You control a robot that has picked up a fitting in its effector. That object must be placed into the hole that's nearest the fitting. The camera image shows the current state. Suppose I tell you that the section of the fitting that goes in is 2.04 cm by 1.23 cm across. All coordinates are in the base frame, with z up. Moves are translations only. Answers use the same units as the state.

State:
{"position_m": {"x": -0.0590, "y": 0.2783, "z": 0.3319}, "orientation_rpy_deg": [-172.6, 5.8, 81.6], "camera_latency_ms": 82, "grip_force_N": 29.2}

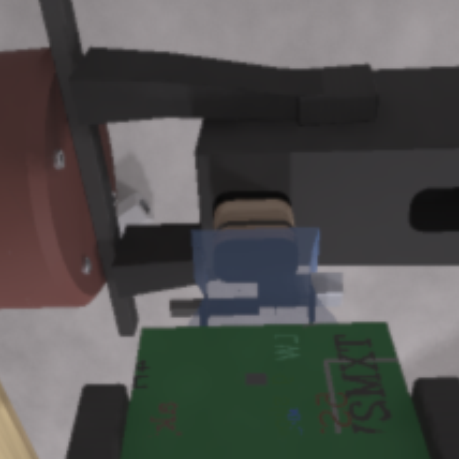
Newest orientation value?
[-172.6, 5.8, 81.6]

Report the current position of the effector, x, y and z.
{"x": -0.0590, "y": 0.2783, "z": 0.3319}
